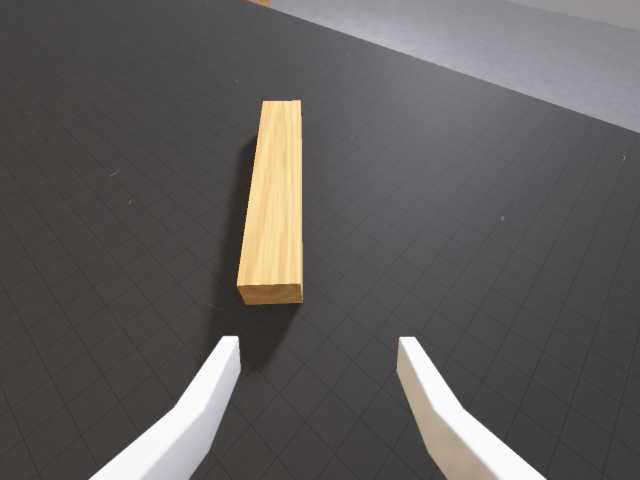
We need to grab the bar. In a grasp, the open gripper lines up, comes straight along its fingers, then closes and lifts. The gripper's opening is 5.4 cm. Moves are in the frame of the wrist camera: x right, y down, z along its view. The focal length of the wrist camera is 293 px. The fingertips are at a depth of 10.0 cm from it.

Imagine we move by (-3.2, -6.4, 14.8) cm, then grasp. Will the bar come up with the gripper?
Yes

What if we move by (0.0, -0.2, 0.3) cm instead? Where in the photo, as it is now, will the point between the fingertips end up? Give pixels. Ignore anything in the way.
(318, 346)

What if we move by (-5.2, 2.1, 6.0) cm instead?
(223, 349)

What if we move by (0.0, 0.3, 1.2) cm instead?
(318, 350)

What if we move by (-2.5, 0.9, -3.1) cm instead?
(212, 443)

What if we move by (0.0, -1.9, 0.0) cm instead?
(318, 299)

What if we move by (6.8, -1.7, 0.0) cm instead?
(517, 304)

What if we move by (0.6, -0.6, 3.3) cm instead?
(332, 312)

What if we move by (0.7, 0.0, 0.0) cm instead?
(338, 354)
